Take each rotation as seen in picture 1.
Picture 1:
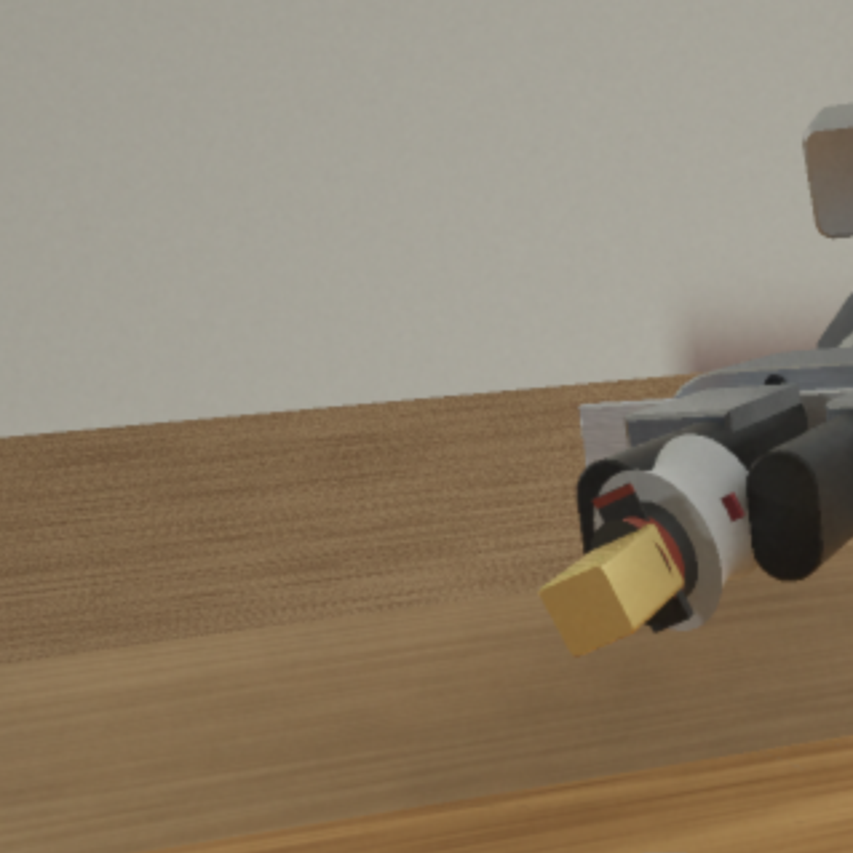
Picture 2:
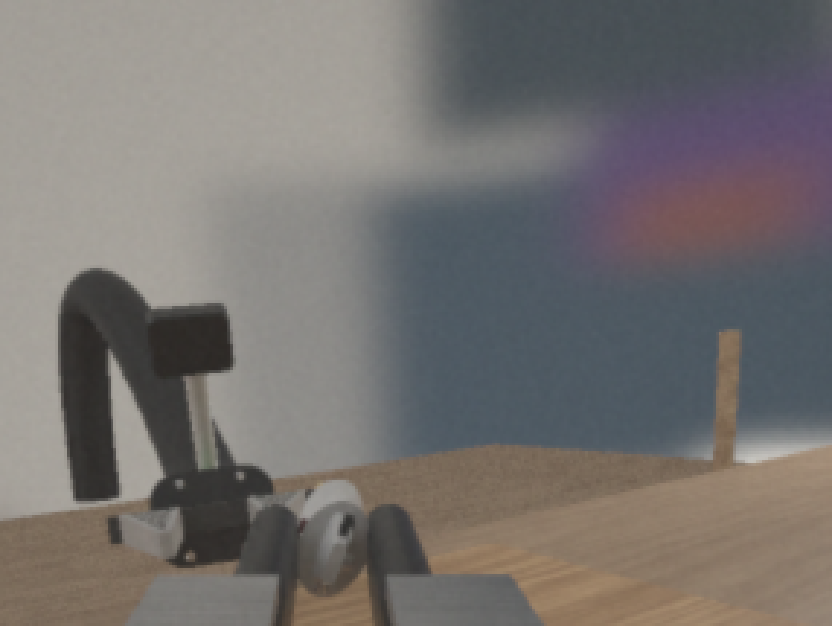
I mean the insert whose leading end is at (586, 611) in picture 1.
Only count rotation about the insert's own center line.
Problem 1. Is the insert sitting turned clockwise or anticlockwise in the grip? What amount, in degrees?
20.0° anticlockwise
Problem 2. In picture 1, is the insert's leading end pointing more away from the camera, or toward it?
Toward
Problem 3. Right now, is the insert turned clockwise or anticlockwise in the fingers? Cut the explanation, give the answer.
Anticlockwise
